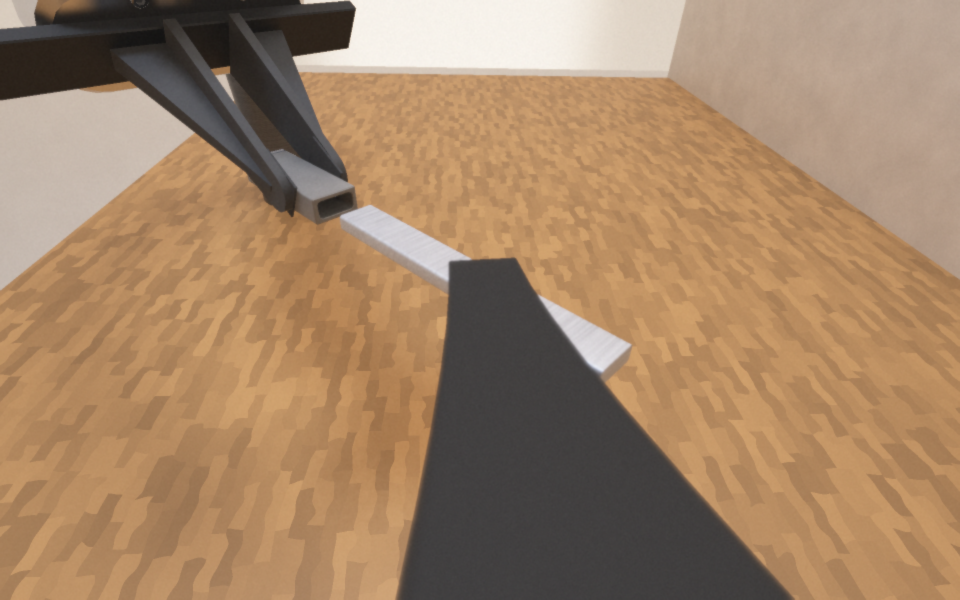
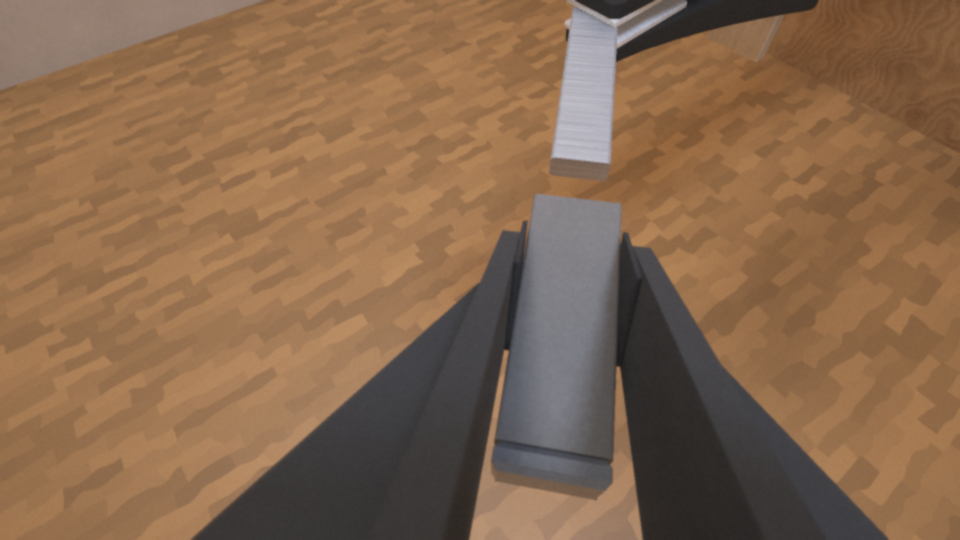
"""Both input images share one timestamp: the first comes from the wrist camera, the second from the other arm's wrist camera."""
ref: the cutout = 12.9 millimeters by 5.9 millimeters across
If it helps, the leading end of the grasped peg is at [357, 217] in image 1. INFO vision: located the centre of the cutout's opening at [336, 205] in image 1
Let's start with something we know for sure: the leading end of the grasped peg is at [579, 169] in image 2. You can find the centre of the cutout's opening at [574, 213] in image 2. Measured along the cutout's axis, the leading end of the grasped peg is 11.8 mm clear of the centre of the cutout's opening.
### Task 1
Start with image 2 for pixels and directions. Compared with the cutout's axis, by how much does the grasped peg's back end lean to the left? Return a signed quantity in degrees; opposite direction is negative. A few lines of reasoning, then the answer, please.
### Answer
Tip at [579, 169]
50 mm back along its center line: [592, 32]
If it were straight, that would be at [592, 32]
The difference has a component of 0.0 px to the left
At about 3.93 px/mm, that's 0.0 / 3.93 = 0.0 mm
Its back end leans asin(0.0 / 50) = 0° that way
Final answer: 0

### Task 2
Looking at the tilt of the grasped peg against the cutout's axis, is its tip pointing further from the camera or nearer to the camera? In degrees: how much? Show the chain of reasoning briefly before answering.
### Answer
Tip at [579, 169]
50 mm back along its center line: [592, 32]
If it were straight, that would be at [592, 32]
The difference has a component of 0.0 px nearer to the camera
At about 3.71 px/mm, that's 0.0 / 3.71 = 0.0 mm
Its back end leans asin(0.0 / 50) = 0° that way
Final answer: 0°

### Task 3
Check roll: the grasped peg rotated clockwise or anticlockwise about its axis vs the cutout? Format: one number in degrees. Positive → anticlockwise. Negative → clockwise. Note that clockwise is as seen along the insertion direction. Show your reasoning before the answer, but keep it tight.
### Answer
Across its tip, its midline runs from [549, 166] to [608, 172]
Matched to the cutout, that would run from [549, 166] to [608, 172]
So it's rolled about 0°
Final answer: 0

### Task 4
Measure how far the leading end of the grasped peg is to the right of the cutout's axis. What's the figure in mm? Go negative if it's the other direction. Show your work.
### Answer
Tip at [579, 169], cutout at [574, 213]
Gap along the axis ≈ 11.8 mm
Pushed straight in, it lands at [574, 213]
Its miss has a component of 0.0 px to the left
Scale that way ≈ 5.31 px/mm
Offset = 0.0 / 5.31 = 0.0 mm
Final answer: 0.0
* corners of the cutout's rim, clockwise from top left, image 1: [317, 202], [351, 191], [354, 207], [320, 219]
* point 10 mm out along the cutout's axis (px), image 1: [353, 215]
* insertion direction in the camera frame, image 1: [-0.72, -0.43, 0.55]
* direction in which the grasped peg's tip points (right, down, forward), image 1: [-0.72, -0.43, 0.55]
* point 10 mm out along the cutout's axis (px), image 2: [578, 175]
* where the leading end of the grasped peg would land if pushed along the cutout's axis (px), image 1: [336, 205]
